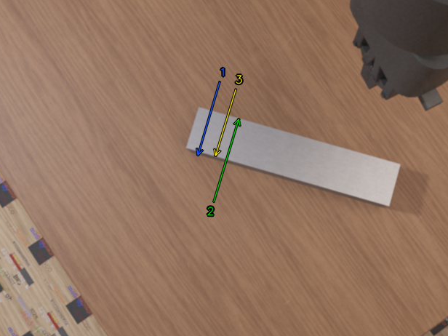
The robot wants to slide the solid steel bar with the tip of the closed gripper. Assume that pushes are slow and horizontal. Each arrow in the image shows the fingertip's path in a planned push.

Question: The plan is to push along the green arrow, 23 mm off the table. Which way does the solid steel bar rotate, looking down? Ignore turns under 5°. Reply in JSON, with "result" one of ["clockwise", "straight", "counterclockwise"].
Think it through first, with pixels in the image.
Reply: The push goes from (213, 201) to (238, 119).
In the image, it goes mostly up.
The center of mass is at (292, 158).
The push's line passes left of the center of mass.
Pushing up, left of the center of mass, turns it clockwise.
Answer: {"result": "clockwise"}
